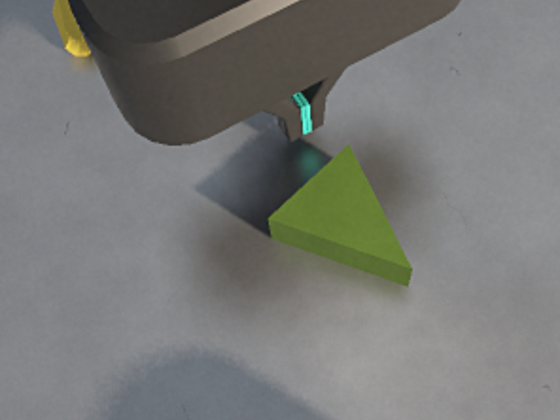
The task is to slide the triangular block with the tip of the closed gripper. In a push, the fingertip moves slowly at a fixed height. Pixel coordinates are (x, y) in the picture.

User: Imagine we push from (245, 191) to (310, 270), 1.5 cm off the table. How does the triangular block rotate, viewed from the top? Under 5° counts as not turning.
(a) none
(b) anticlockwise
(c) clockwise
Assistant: b
